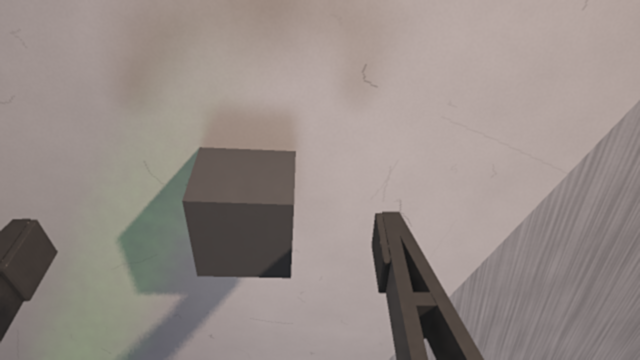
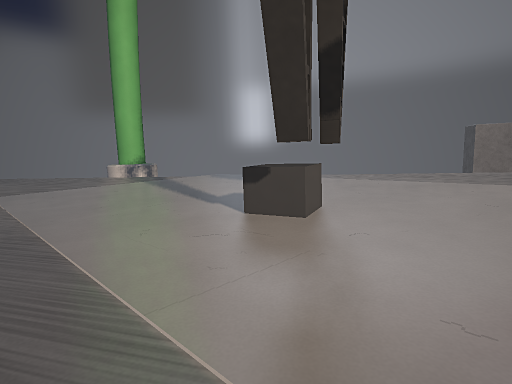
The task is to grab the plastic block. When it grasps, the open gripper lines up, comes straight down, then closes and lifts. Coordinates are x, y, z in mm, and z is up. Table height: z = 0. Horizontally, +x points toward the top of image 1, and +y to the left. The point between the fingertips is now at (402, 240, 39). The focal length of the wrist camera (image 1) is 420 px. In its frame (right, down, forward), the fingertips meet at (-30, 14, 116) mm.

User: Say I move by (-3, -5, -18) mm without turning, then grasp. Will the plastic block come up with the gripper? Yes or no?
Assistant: Yes

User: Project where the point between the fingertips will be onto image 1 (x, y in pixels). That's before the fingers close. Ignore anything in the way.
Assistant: (239, 196)

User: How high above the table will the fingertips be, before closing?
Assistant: 21 mm
